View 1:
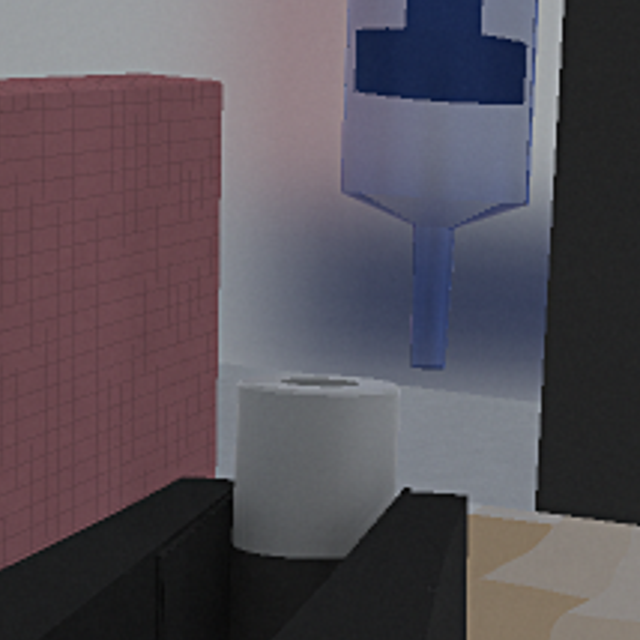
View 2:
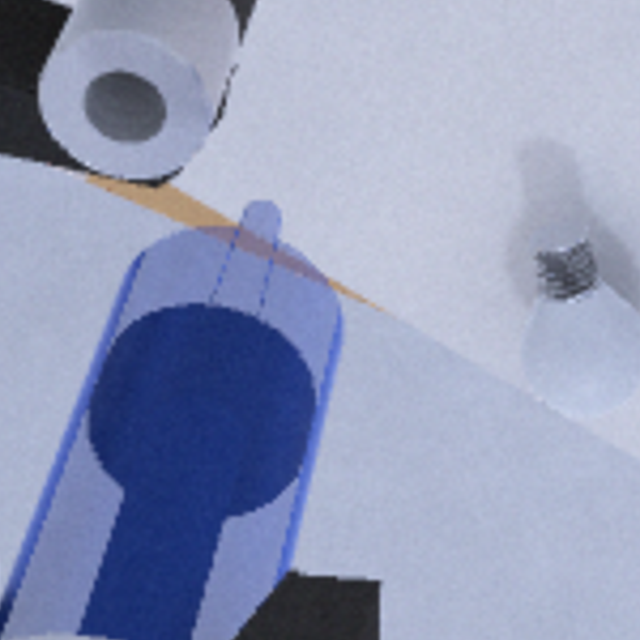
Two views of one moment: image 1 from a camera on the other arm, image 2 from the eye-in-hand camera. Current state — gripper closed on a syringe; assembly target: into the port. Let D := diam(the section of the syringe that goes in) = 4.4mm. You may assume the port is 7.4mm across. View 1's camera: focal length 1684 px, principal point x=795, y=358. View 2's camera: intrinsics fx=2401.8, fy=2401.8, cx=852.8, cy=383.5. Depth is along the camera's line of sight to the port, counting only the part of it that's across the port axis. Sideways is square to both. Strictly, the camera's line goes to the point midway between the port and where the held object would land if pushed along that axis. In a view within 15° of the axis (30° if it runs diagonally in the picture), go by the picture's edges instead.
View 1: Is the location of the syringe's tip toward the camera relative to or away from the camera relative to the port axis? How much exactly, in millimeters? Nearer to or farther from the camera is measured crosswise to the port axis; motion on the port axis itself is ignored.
Away, 12 mm

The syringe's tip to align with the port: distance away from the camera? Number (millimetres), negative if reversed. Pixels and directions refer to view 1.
-12

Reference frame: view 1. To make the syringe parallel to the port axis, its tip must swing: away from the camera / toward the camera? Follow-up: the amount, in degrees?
0.0°

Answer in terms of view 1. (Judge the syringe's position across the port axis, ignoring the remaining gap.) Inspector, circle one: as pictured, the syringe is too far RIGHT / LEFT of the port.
Right

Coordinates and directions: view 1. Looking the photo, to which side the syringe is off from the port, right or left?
Right

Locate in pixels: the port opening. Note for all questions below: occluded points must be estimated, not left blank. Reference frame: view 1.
x=320, y=382

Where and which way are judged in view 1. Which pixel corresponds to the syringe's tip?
x=428, y=367

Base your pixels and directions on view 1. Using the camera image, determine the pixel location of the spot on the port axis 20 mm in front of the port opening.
x=328, y=177

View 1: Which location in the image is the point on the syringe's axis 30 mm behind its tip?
x=440, y=82

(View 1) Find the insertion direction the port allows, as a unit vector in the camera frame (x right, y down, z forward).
[-0.06, 1.00, 0.08]

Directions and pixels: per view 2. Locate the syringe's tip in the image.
x=263, y=215

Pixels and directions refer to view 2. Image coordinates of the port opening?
x=124, y=107

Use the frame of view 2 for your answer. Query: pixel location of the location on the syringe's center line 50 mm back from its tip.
x=160, y=554

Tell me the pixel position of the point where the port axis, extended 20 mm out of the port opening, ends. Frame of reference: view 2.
x=75, y=221

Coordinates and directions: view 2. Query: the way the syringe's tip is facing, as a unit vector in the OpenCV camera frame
[-0.05, -0.57, 0.82]

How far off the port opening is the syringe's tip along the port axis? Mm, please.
1 mm

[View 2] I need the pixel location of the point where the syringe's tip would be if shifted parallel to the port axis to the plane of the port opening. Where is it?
x=264, y=211

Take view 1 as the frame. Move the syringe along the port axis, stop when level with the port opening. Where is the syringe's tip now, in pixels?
x=427, y=375

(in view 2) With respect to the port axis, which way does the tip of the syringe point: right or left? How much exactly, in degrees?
0.0°
